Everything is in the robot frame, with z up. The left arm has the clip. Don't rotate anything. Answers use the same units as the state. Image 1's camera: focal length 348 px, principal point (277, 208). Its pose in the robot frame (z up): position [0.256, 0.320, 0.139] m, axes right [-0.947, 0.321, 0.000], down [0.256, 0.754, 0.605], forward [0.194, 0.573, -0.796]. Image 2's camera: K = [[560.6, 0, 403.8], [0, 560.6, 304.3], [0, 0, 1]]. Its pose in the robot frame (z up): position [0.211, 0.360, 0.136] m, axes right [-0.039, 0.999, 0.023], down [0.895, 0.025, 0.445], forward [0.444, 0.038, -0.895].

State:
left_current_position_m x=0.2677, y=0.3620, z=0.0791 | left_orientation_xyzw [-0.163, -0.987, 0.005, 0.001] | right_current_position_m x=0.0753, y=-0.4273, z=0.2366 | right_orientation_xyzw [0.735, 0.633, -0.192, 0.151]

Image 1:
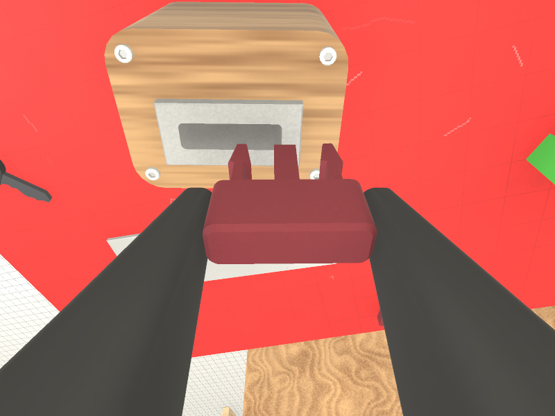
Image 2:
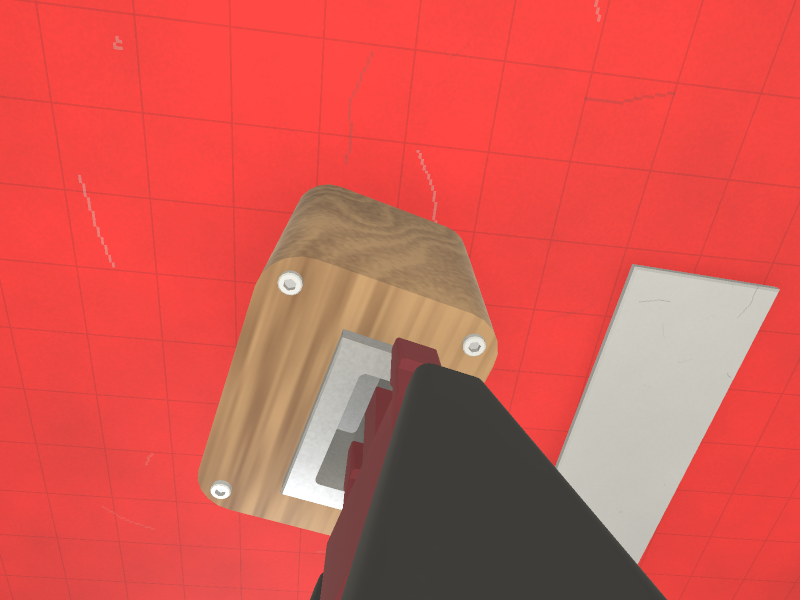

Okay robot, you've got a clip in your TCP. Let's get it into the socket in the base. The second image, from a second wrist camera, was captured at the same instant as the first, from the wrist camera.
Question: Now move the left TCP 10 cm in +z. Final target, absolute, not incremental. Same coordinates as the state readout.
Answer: x=0.2677, y=0.3620, z=0.1791
